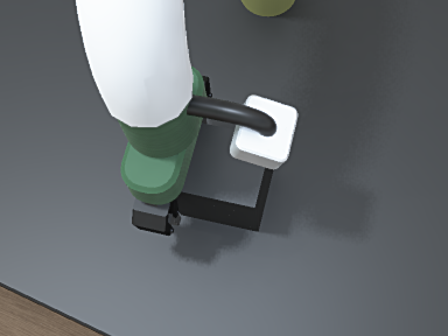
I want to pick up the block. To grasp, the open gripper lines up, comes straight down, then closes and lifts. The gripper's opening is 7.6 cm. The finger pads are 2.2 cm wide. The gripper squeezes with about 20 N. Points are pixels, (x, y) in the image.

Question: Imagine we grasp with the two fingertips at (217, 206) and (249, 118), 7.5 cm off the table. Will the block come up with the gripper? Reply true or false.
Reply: false
